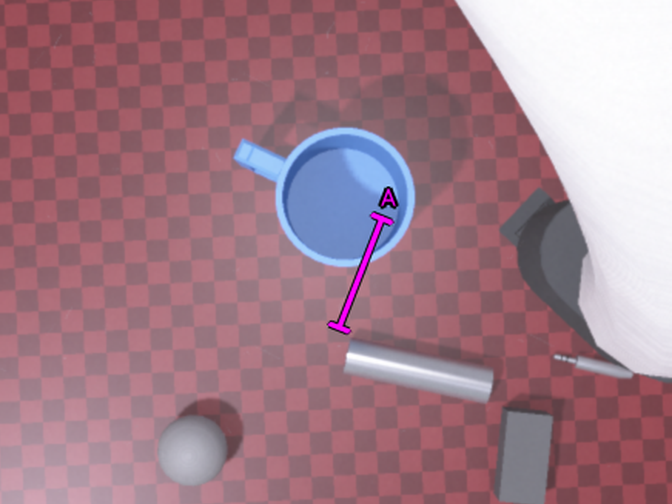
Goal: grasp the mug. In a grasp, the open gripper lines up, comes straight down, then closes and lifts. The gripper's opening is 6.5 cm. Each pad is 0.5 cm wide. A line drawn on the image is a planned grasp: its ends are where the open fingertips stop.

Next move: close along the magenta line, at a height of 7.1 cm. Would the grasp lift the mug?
Yes.
